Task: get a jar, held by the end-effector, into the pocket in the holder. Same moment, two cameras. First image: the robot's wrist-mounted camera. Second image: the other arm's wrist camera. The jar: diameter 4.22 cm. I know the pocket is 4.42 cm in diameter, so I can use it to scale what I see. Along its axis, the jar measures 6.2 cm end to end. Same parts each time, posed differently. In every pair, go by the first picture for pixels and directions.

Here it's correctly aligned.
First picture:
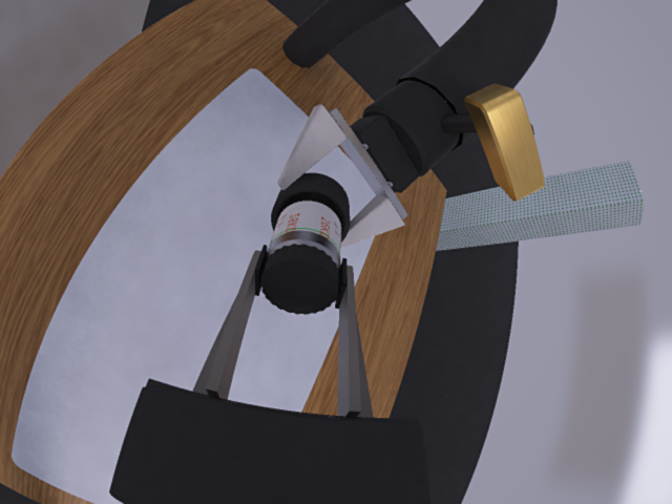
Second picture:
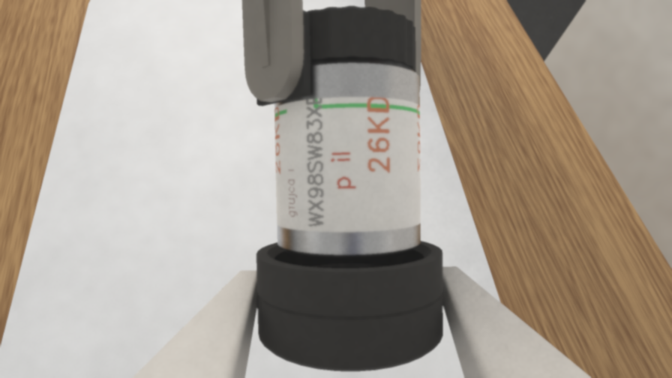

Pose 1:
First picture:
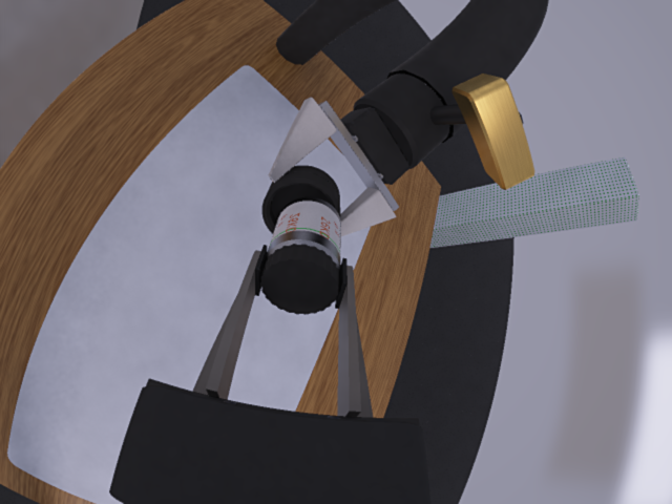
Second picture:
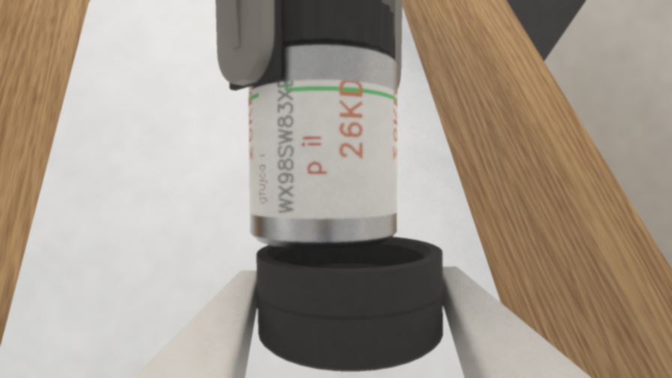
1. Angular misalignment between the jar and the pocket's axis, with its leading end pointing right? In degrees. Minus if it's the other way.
1
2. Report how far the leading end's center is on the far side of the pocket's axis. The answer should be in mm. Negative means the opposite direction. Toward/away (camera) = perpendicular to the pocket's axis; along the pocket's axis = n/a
3.1
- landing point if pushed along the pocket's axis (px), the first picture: (310, 220)
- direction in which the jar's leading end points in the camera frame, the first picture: [0.02, -0.62, 0.79]
